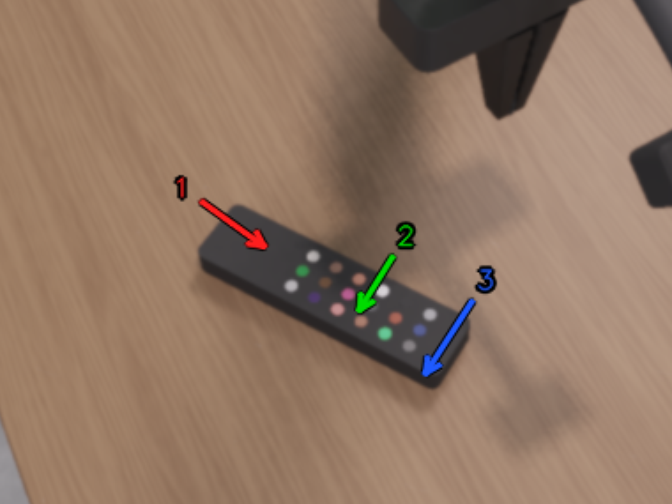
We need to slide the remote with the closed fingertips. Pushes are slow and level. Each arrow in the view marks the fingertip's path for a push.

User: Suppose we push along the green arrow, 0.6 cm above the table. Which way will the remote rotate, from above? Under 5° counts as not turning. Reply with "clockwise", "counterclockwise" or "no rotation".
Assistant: clockwise
